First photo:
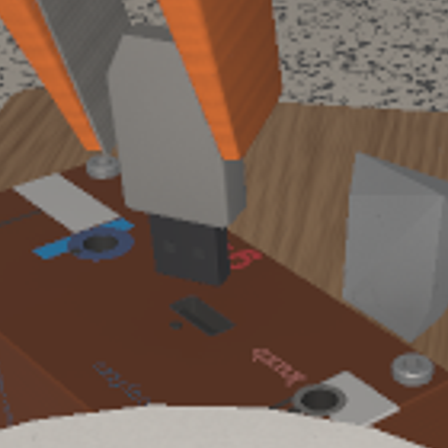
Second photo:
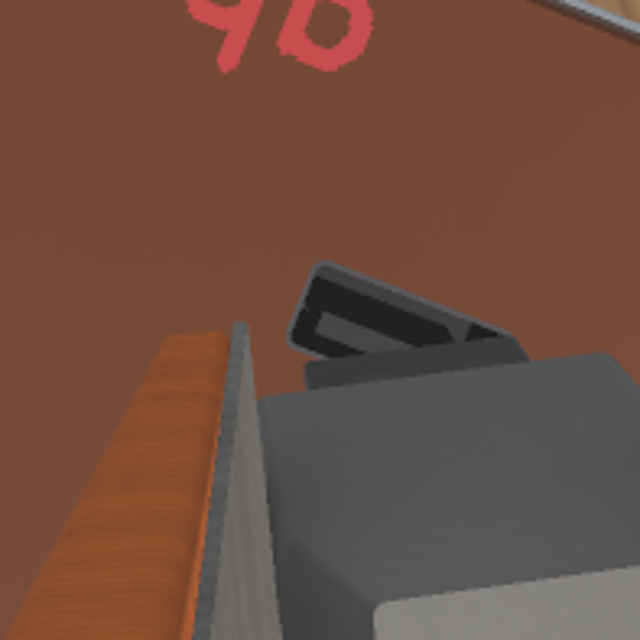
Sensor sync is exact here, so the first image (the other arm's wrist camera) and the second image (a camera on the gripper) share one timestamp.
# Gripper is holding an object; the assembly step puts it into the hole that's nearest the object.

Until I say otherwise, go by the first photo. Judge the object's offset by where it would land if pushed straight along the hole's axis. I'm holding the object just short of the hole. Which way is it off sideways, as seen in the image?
Left.
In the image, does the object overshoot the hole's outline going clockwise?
No.
